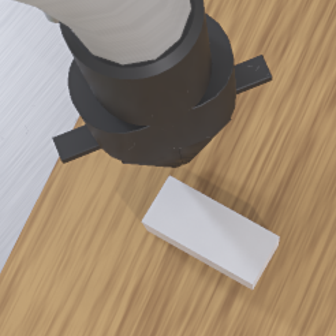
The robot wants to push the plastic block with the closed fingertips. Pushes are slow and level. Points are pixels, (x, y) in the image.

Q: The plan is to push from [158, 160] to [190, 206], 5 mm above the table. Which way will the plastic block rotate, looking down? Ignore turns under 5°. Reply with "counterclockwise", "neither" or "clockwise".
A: neither
